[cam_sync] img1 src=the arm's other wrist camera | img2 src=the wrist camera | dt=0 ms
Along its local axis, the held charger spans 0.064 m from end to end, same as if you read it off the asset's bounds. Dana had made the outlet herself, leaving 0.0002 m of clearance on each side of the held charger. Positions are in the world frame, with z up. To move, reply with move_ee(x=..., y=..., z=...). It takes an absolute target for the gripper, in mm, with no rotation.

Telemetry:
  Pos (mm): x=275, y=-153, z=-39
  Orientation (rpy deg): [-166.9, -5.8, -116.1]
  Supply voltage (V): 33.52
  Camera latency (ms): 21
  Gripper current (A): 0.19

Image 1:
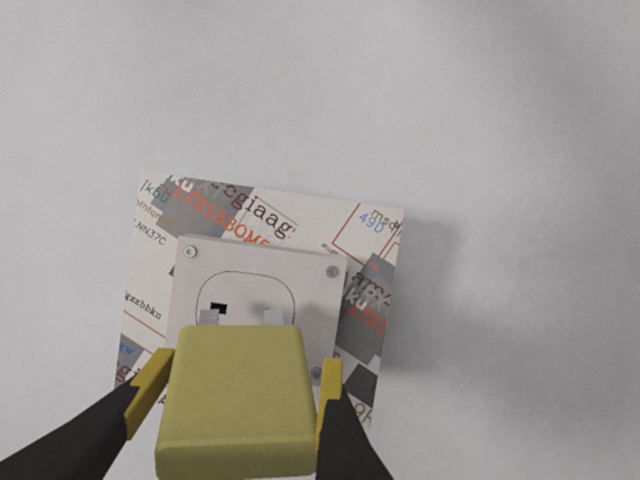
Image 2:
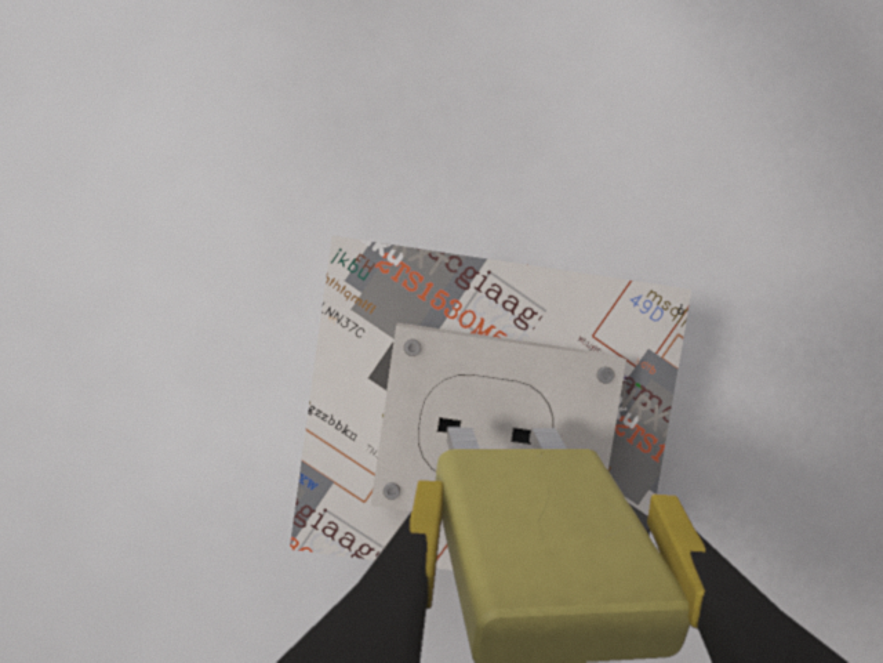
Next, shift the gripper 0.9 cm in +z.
move_ee(x=275, y=-153, z=-30)
